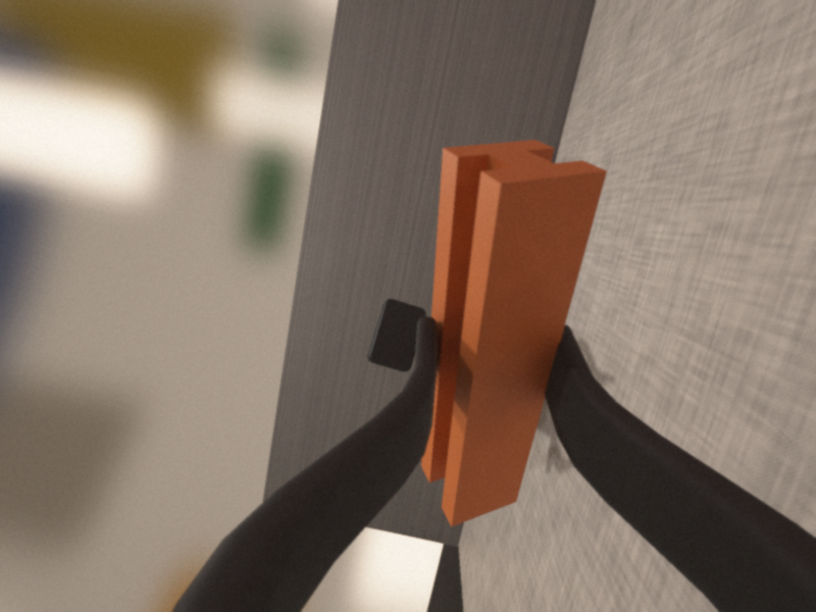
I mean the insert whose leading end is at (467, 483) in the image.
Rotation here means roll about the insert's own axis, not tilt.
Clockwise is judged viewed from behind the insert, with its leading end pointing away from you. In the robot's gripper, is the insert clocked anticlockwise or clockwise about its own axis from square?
anticlockwise

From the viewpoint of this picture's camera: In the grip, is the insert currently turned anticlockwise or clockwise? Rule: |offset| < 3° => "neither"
anticlockwise

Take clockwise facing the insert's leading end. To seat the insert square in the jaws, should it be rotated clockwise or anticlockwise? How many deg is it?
anticlockwise, 25°

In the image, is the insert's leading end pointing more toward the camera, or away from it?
away
